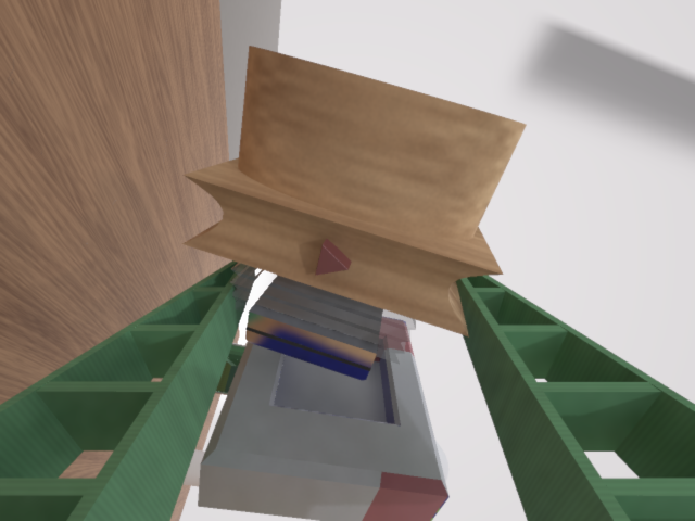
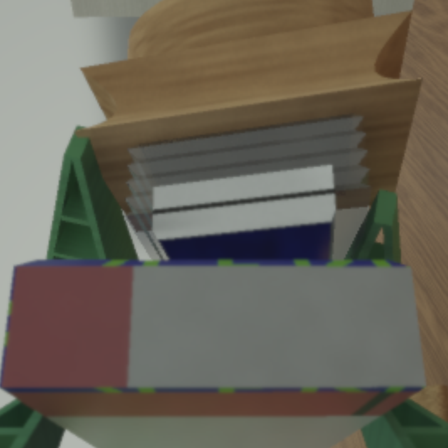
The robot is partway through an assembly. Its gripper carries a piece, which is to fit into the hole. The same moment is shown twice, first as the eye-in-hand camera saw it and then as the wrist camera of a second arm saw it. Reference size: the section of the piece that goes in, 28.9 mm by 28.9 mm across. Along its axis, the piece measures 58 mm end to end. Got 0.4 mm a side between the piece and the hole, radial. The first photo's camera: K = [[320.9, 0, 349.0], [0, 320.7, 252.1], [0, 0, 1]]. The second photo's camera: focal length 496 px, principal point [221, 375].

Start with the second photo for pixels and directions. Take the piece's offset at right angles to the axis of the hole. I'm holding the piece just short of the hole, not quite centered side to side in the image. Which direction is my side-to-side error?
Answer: Rightward.

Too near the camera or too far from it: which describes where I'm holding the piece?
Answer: Too near the camera.

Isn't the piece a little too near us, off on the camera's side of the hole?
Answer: Yes

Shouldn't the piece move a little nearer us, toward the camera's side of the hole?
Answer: No
